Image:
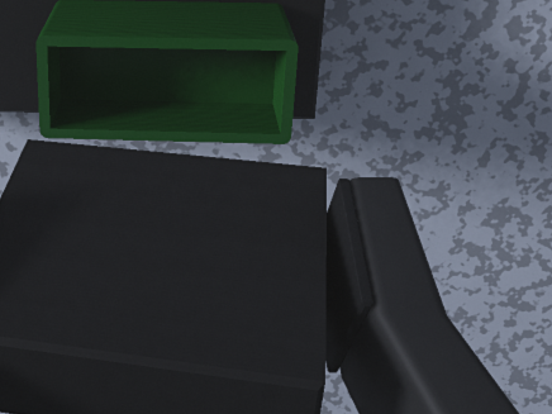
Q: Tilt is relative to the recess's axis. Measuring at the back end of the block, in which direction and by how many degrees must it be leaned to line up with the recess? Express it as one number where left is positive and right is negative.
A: -7°
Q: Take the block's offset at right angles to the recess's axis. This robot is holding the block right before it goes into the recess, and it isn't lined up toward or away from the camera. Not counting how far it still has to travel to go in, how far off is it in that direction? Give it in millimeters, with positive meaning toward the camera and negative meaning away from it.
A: +2.3 mm
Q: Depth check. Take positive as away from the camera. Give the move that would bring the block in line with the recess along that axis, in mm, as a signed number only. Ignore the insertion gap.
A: +2.3
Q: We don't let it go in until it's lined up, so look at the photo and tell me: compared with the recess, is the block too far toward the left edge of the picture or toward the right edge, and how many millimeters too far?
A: Toward the right edge, 2.2 mm
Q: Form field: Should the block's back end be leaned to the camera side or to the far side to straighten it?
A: The back end should be leaned 14° to the camera side.
